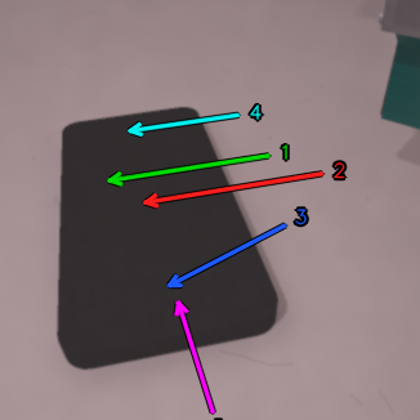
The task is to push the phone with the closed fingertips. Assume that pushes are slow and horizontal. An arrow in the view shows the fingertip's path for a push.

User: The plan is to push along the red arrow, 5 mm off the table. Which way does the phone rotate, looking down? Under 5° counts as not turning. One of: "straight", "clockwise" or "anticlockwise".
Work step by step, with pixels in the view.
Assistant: The push goes from [321, 173] to [145, 202].
In the view, it goes mostly left.
The center of mass is at [147, 203].
The push's line passes through the center of mass.
Pushing left, through the center of mass, slides it with almost no turn.
Answer: straight
